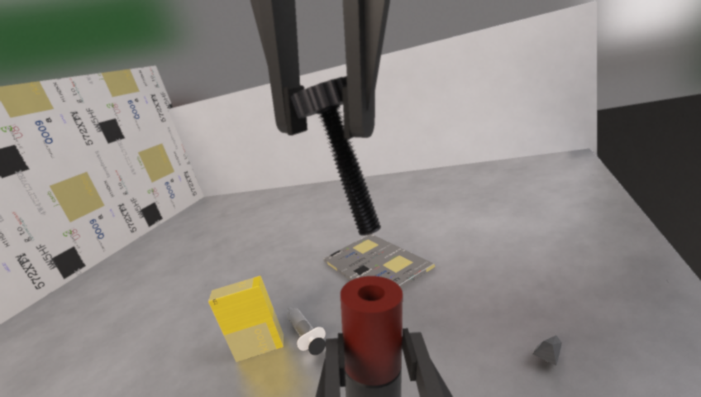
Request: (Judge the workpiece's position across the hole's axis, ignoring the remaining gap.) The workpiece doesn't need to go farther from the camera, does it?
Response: No, it doesn't.
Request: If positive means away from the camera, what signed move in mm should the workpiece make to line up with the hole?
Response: -3.8 mm
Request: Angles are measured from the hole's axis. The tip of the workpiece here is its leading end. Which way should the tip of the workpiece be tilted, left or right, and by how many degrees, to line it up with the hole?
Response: Left, 17 degrees
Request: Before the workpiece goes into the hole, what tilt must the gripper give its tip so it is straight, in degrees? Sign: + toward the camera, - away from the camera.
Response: -8°
